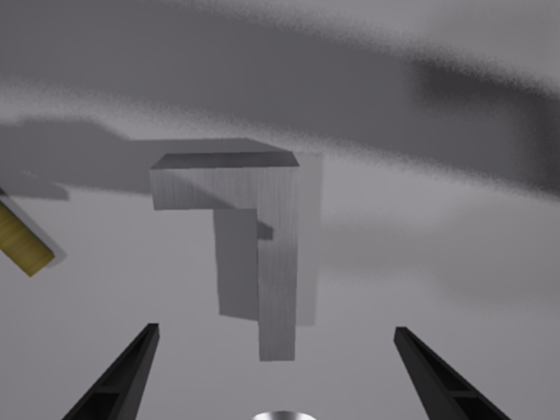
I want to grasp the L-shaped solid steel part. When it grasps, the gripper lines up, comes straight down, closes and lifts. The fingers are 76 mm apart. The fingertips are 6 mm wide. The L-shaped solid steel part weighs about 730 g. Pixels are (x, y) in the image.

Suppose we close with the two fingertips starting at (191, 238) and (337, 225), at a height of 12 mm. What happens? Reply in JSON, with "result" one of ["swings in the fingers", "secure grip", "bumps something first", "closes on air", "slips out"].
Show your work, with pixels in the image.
Way in: clear.
The fingers overlap it by 21 mm from their tips.
Width at the pads: 18 mm
Once gripped, the pads press on it head-on.
Weight: about 730 g
Center of mass: (256, 235), 10 mm horizontally from the middle of where it's gripped
The pads can hold that.
Answer: {"result": "secure grip"}
